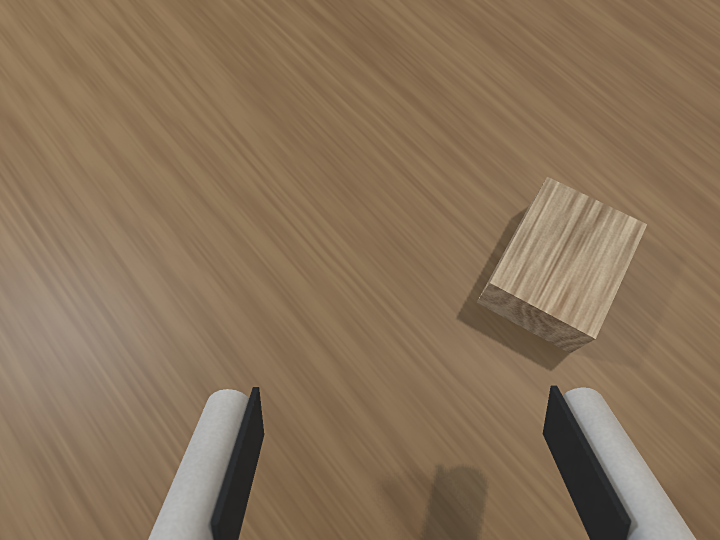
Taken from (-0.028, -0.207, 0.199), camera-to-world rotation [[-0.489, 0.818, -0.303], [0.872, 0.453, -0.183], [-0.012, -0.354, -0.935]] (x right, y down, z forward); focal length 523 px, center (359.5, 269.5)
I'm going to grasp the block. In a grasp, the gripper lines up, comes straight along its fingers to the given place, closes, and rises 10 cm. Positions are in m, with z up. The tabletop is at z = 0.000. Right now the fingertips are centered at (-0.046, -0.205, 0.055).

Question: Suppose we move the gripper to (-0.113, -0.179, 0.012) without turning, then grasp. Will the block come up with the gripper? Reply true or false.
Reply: true
